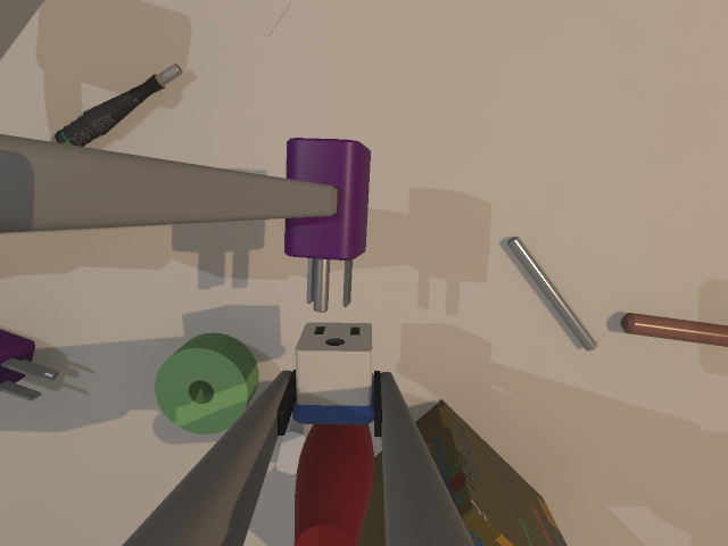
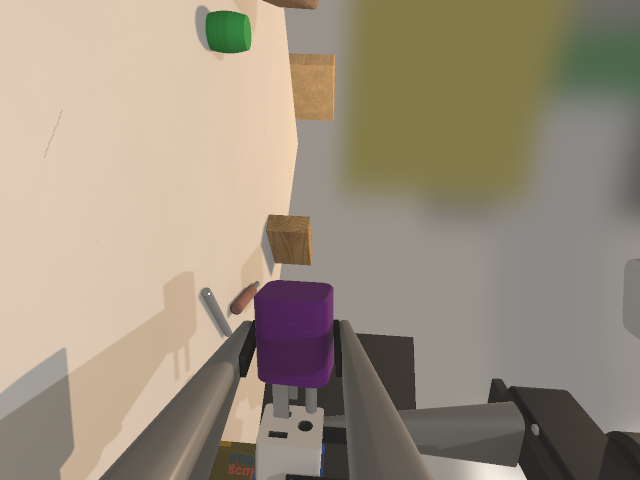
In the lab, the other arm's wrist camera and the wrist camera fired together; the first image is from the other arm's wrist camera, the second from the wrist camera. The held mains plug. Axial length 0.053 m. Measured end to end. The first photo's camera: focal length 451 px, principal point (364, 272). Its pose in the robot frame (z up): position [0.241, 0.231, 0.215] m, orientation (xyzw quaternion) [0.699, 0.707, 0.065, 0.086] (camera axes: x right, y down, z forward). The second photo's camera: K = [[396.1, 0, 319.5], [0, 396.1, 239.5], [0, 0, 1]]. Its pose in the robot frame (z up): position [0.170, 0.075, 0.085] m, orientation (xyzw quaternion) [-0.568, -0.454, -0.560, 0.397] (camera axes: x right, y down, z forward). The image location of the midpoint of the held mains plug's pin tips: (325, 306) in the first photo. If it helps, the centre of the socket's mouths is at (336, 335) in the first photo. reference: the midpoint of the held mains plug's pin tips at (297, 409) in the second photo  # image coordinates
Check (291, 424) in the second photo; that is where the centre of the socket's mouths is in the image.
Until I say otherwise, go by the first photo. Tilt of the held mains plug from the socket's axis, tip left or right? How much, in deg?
Left, 3°

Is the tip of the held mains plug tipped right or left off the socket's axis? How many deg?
Left, 3°

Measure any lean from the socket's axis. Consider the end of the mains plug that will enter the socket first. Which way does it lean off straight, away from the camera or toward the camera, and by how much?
Toward the camera, 3°

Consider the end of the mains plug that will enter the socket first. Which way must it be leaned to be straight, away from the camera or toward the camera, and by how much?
Away from the camera, 3°

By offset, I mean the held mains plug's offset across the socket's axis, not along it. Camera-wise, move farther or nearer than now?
Farther

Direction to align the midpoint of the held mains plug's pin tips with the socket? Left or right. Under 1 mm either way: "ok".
Right

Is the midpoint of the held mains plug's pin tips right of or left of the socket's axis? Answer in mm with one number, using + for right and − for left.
-4

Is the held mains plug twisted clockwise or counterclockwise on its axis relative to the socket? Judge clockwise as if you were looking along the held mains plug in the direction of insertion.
Clockwise
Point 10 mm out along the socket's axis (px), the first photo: (336, 308)
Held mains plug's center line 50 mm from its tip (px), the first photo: (331, 153)
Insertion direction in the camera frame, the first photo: [-0.01, 0.97, 0.22]
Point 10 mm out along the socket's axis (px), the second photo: (292, 405)
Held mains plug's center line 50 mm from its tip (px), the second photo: (294, 297)
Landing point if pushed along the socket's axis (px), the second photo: (296, 431)
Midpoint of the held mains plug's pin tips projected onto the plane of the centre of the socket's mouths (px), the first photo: (325, 338)

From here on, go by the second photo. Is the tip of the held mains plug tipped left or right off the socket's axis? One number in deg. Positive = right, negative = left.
3

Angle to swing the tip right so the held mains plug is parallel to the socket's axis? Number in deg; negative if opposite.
-3
